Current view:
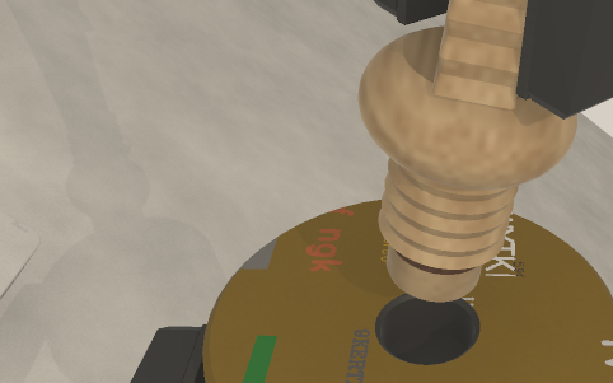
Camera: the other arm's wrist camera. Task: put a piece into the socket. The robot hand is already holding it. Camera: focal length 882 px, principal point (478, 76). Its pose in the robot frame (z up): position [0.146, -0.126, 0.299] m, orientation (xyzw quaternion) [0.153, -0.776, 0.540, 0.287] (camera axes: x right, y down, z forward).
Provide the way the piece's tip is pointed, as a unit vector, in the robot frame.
[-0.45, -0.12, -0.88]
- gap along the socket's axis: 9.7 mm
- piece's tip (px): (432, 270)
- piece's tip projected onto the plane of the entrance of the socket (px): (432, 316)
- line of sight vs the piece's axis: 50°
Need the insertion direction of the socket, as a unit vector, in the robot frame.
[-0.59, -0.10, -0.80]
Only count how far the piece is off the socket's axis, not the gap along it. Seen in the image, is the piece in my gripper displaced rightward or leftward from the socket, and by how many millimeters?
Rightward, 0.7 mm
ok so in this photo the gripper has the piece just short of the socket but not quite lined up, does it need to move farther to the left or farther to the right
farther to the left
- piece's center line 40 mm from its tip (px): (481, 46)
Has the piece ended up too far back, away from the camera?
Yes
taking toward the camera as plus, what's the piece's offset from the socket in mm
-1.9 mm
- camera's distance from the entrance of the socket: 14.7 cm
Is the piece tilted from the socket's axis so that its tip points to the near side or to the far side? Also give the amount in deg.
far side, 1°
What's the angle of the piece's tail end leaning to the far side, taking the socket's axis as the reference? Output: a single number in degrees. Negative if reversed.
-1
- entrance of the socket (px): (427, 325)
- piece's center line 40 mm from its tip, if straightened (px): (435, 40)
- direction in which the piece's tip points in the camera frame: [-0.19, 0.86, 0.47]
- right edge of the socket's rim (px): (475, 325)
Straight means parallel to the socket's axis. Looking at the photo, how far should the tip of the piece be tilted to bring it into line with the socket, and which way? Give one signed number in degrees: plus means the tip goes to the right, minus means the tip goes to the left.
9°
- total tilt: 9°
